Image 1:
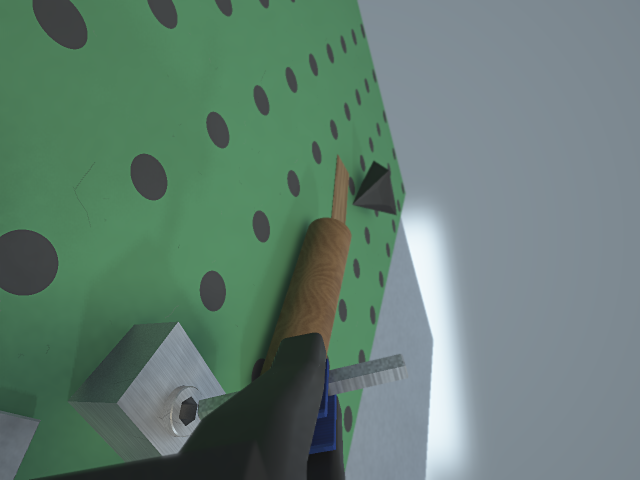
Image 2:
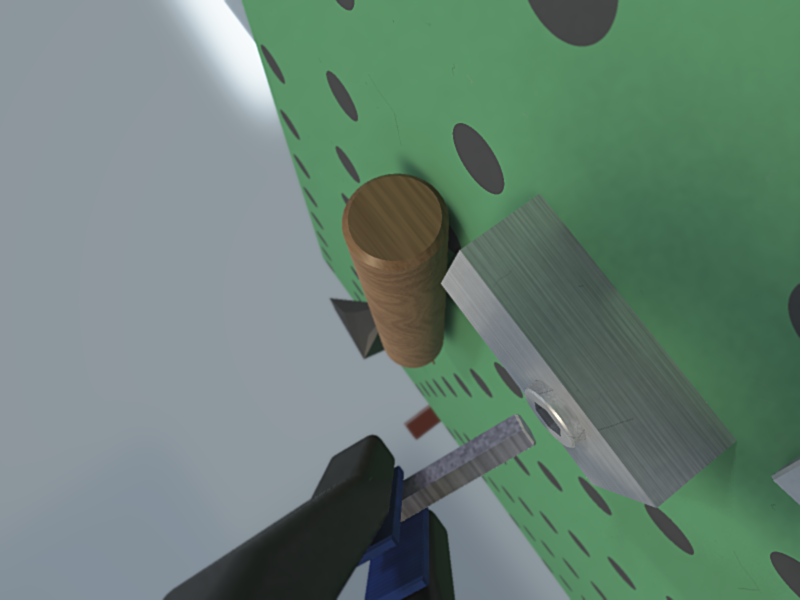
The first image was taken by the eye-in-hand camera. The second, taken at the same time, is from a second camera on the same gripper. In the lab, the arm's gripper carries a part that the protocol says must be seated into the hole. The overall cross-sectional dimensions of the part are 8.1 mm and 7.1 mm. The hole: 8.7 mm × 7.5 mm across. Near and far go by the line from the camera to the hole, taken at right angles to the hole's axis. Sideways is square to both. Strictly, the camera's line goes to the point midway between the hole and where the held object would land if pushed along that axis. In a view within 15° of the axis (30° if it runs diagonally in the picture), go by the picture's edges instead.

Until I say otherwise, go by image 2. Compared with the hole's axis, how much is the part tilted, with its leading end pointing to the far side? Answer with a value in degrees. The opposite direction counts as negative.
-18

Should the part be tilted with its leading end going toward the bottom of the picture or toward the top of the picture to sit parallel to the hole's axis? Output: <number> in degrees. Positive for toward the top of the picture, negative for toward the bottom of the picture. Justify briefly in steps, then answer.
Leading end at (527, 428)
20 mm back along its center line: (445, 476)
If it were straight, that would be at (449, 489)
The difference has a component of 13.1 px toward the top of the picture
At about 5.09 px/mm, that's 13.1 / 5.09 = 2.6 mm
Its rear end leans asin(2.6 / 20) = 7° that way, so its leading end points toward the bottom of the picture
Final answer: 7

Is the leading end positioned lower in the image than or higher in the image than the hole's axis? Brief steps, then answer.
Leading end at (527, 428), hole at (547, 419)
Gap along the axis ≈ 4.5 mm
Pushed straight in, it lands at (543, 415)
Its miss has a component of 5.4 px toward the top of the picture
Scale that way ≈ 5.12 px/mm
Offset = 5.4 / 5.12 = 1.1 mm
Final answer: higher

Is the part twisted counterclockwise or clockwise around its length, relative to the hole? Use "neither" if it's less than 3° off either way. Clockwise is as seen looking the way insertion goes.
clockwise

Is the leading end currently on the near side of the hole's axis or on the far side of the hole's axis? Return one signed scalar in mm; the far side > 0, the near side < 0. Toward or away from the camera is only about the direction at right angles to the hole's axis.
0.4
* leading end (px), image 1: (202, 411)
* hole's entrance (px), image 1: (188, 411)
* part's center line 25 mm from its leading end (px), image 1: (279, 394)
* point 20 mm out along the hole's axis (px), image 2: (470, 479)
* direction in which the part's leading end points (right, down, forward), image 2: [0.81, -0.55, -0.19]
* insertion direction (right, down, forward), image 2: [0.81, -0.57, 0.14]
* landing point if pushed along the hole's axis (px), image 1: (190, 411)

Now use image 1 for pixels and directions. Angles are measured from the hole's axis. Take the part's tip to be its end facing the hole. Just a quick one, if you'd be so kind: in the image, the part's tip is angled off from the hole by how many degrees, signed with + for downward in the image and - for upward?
+14°

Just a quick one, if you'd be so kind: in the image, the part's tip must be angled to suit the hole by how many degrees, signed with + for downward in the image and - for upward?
-14°
